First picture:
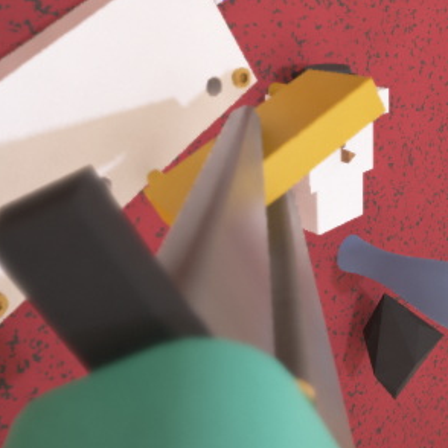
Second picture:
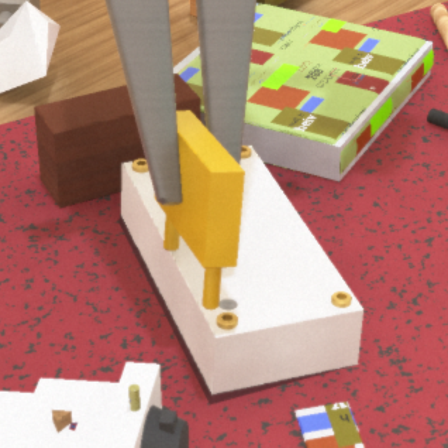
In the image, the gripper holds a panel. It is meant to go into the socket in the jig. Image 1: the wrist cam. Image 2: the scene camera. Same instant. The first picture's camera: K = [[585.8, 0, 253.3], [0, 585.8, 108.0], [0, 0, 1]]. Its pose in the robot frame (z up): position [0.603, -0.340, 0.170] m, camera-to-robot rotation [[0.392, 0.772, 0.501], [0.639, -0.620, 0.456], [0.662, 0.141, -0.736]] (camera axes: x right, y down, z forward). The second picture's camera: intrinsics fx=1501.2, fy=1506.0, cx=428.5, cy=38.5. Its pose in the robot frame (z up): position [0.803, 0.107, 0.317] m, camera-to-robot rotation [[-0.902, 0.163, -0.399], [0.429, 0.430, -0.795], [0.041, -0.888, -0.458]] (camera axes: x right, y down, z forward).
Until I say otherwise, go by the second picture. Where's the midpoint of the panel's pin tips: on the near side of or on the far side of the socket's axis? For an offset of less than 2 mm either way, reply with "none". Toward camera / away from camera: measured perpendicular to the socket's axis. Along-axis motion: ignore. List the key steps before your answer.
The second picture: leading end at [189, 276], socket at [205, 262]
The first picture: leading end at [216, 132], socket at [162, 134]
Let g be the gap along the axis, d the offset away from the second picture's camera, and s the offset to the right in the second picture
s ≈ -4.6 mm
In the second picture it looks -4.6 mm out along the axis: 0.83 g + 0.56 d = -4.6
In the first picture it looks 16.0 mm out along the axis: 0.52 g - 0.72 d - 0.45 s = 16.0
Solving: g = 5.1 mm, d = -15.7 mm
Answer: Near side
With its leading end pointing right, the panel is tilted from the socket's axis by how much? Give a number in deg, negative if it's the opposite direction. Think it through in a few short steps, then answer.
Leading end at [189, 276]
30 mm back along its center line: [196, 186]
If it were straight, that would be at [193, 195]
The difference has a component of 2.4 px right
At about 3.27 px/mm, that's 2.4 / 3.27 = 0.7 mm
Its tail end leans asin(0.7 / 30) = 1° that way, so its leading end points left
Answer: -1
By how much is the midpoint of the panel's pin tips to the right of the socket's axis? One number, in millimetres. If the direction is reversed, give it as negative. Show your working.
Leading end at [189, 276], socket at [205, 262]
Gap along the axis ≈ 5.1 mm
Pushed straight in, it lands at [189, 290]
Its miss has a component of 14.4 px left
Scale that way ≈ 3.14 px/mm
Offset = 14.4 / 3.14 = 4.6 mm
Answer: -4.6
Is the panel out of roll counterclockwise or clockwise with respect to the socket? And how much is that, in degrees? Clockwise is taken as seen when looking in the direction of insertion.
Clockwise, 3°
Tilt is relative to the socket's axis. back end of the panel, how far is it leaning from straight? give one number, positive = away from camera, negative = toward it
+12°
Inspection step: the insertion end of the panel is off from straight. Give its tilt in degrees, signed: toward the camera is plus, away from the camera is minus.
12°
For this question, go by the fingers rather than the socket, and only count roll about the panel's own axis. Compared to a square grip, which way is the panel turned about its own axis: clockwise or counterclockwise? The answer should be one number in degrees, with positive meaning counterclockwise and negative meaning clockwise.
0
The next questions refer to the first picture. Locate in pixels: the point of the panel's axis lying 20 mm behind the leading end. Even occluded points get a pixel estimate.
[245, 143]
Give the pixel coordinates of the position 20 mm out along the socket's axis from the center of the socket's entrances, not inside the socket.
[199, 142]
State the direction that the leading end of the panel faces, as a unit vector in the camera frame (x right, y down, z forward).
[-0.46, -0.13, 0.88]
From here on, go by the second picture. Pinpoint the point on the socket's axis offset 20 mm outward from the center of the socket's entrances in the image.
[207, 210]
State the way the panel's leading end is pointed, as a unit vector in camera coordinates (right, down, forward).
[-0.11, 0.97, 0.23]
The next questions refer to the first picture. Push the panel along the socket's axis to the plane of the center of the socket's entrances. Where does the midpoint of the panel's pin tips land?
[207, 130]
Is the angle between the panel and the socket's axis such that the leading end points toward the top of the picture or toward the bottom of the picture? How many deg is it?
Up, 5°
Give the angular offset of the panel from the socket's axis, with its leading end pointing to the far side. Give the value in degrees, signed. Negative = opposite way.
11
